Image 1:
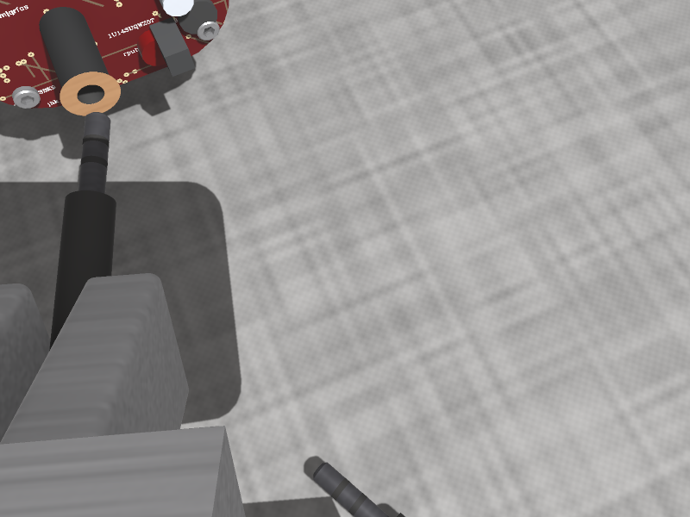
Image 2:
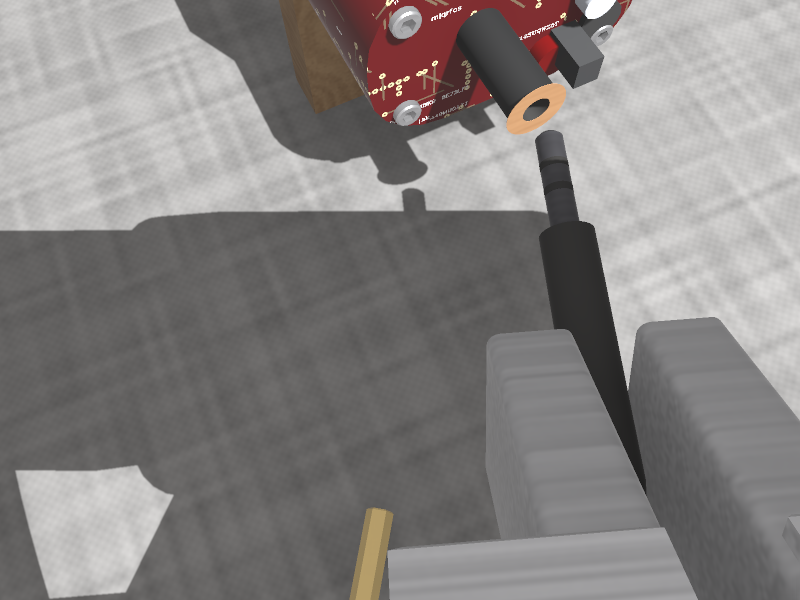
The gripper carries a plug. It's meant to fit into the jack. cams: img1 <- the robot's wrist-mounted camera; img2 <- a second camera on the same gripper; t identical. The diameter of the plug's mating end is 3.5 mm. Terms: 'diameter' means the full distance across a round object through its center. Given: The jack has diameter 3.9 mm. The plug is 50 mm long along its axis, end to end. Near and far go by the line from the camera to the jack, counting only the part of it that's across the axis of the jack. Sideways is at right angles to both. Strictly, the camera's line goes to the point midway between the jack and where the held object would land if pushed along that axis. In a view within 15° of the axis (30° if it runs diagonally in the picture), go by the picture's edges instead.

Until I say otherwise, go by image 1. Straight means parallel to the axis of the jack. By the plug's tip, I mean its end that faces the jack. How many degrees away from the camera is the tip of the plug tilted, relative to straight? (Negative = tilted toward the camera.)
-5°

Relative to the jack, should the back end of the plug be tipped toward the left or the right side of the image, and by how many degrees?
Toward the right side, 21 degrees

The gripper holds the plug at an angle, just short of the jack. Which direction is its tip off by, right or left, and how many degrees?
Right, 21 degrees

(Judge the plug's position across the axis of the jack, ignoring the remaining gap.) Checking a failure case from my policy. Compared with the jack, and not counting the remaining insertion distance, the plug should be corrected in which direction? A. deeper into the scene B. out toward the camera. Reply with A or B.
B

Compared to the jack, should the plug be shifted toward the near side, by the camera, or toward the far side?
Toward the near side, 0.8 mm.

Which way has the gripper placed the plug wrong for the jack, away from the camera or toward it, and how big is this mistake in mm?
Away from the camera, 0.8 mm.
